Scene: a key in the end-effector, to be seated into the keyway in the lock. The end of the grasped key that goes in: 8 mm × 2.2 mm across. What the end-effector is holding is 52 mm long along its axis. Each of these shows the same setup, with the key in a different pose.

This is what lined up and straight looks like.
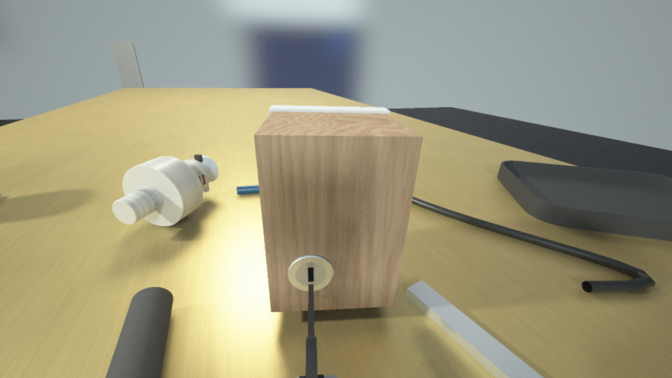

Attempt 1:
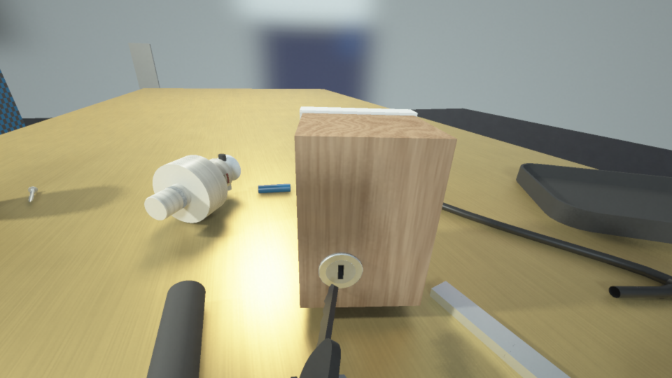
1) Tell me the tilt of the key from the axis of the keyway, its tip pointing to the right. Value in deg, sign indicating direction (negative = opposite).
10
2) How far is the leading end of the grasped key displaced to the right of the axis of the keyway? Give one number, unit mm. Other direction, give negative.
-4.2
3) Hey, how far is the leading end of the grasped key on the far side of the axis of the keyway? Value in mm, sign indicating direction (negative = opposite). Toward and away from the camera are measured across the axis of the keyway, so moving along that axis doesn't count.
-1.4
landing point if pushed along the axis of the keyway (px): [331, 270]
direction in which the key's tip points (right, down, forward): [0.12, -0.42, 0.90]

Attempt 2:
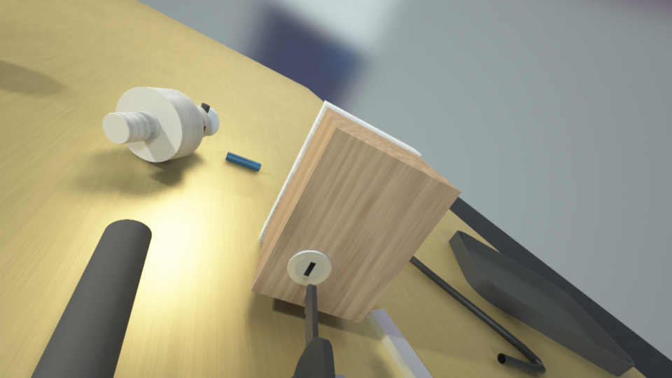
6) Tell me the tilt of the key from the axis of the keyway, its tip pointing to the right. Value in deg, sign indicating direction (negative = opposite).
0
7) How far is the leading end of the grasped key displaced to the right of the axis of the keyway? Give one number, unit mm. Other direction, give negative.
0.0
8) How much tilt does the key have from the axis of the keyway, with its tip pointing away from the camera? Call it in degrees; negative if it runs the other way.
0
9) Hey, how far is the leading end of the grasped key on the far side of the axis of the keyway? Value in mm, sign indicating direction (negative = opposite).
0.0
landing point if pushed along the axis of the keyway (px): [309, 269]
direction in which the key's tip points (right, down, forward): [-0.10, -0.42, 0.90]

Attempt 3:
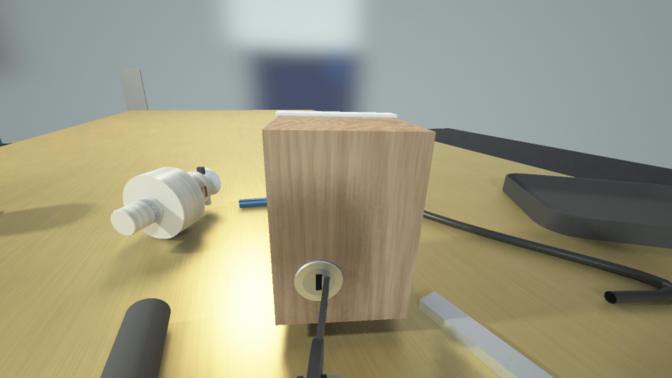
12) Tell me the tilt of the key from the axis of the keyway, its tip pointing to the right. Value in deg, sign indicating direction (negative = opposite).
10
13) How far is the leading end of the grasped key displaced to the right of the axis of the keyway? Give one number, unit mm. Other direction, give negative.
3.7
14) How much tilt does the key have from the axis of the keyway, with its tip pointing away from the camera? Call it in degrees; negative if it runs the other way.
-12
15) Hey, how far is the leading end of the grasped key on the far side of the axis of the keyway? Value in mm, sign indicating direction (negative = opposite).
-2.2
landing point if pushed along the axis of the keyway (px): [327, 277]
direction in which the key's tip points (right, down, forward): [0.07, -0.53, 0.84]

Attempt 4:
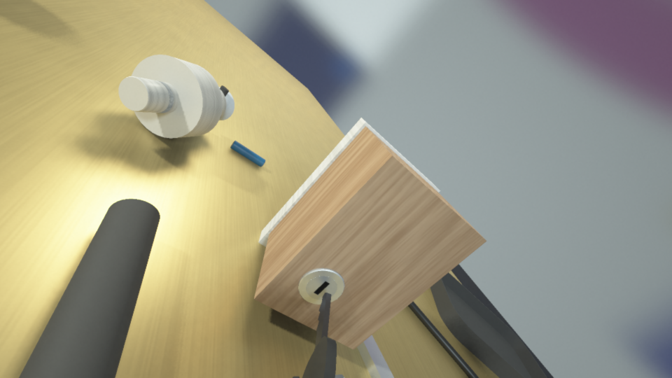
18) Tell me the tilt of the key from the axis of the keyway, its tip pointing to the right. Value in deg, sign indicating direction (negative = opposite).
7
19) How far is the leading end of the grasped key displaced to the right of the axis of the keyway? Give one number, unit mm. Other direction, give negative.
1.6
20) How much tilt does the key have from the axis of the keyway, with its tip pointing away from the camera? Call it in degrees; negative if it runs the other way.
8
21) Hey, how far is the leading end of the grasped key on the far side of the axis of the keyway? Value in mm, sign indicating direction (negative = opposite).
1.5
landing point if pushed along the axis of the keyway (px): [325, 290]
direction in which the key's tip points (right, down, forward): [0.05, -0.29, 0.96]

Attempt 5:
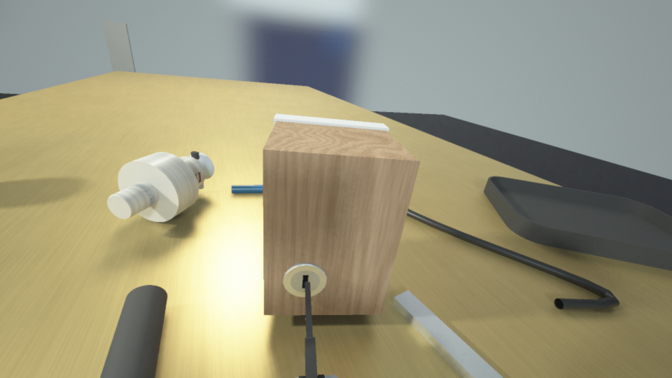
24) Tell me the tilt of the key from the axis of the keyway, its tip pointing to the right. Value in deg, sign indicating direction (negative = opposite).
-1
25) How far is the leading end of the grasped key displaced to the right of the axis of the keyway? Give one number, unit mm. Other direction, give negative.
1.0
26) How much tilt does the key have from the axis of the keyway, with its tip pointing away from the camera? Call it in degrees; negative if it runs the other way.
-2
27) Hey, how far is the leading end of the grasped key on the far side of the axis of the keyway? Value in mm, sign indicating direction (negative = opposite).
-9.0
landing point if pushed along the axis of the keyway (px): [307, 266]
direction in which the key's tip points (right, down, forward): [-0.12, -0.46, 0.88]

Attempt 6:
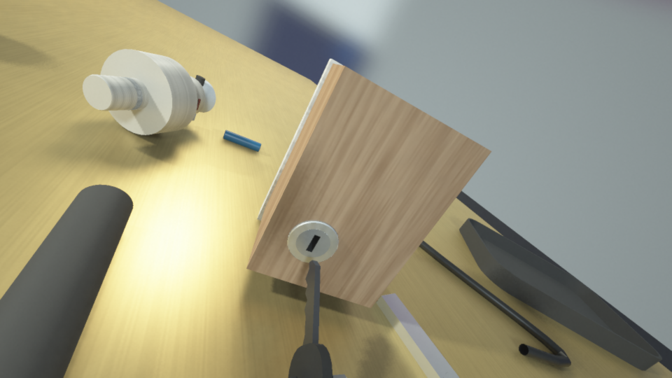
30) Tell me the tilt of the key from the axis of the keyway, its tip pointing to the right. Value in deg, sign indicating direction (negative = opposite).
3
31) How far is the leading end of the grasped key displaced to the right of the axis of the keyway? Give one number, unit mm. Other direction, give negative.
-0.1
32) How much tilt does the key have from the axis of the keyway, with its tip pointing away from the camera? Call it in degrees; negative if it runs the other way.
-26
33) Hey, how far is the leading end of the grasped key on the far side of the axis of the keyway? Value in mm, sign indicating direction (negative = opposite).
3.2
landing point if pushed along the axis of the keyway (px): [313, 249]
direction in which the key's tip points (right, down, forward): [-0.01, -0.79, 0.62]

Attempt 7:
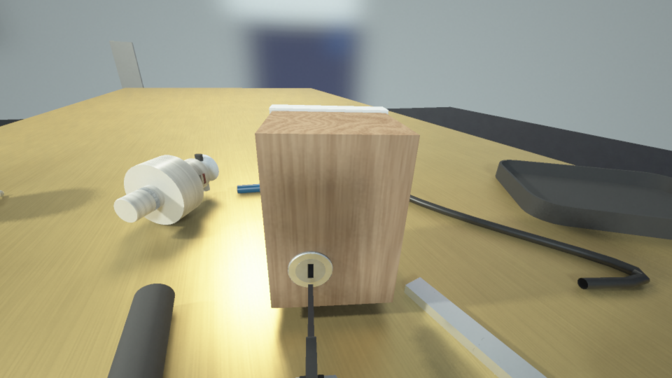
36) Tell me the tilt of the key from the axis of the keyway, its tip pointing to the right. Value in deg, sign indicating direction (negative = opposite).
0
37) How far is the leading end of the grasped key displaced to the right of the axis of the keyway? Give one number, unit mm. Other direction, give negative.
-0.1
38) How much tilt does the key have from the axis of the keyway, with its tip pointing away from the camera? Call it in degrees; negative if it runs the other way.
0
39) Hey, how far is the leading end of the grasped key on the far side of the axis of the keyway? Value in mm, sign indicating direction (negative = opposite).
0.0
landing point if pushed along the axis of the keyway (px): [310, 271]
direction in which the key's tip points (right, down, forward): [-0.09, -0.42, 0.90]
